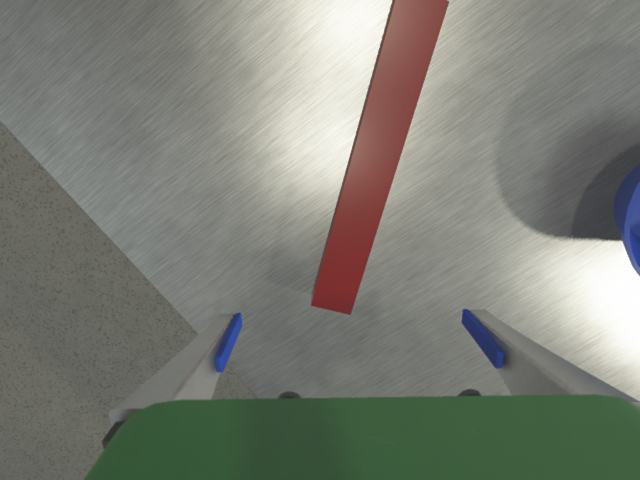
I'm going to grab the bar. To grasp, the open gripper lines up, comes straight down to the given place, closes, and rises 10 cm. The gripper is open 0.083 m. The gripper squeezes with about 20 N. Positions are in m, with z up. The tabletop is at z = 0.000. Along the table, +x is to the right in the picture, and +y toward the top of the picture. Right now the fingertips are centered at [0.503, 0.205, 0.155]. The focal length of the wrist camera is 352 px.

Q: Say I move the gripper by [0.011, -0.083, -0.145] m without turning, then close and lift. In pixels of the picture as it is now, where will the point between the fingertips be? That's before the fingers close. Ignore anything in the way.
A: [347, 321]

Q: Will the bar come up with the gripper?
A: No.

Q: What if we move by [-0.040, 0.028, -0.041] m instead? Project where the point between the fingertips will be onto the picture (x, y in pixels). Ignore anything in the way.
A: [260, 219]

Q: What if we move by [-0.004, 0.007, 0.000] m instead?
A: [341, 301]

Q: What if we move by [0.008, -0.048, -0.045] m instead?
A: [358, 355]

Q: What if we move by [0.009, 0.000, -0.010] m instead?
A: [371, 305]

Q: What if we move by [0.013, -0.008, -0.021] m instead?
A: [375, 309]

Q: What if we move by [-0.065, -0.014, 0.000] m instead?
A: [185, 348]

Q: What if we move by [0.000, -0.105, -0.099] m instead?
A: [336, 378]
